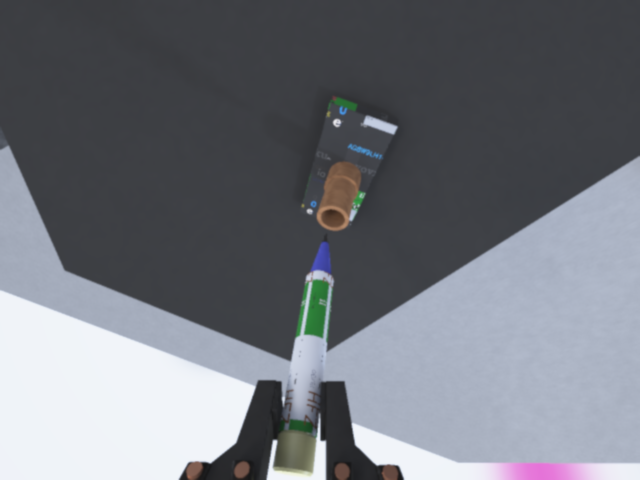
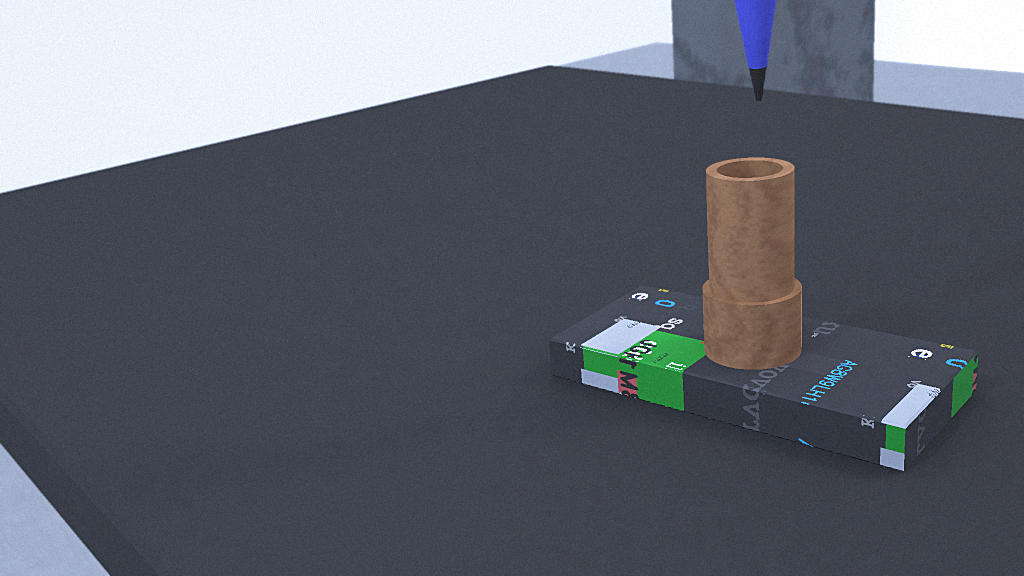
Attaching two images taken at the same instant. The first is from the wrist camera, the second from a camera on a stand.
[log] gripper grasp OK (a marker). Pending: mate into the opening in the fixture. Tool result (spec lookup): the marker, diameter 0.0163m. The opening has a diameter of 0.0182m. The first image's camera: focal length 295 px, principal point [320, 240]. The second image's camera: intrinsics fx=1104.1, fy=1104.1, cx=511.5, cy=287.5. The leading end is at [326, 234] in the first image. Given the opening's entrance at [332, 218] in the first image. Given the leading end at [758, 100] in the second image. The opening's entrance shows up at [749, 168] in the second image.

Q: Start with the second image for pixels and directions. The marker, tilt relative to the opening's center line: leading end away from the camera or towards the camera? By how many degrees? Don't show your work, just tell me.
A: away, 6°

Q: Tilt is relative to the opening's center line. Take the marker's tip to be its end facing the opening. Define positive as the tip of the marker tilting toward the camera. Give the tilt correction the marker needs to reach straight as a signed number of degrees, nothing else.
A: 6
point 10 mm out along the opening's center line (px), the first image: [330, 227]
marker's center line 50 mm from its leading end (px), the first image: [317, 296]
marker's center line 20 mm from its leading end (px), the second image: [756, 27]
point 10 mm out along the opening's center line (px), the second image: [749, 133]
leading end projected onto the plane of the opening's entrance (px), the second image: [759, 168]
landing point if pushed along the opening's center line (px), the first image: [331, 215]

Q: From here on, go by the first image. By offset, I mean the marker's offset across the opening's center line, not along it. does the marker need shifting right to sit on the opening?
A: yes

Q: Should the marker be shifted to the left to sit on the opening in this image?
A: No

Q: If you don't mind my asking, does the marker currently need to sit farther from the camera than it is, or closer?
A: farther

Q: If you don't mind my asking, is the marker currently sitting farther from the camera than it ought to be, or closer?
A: closer
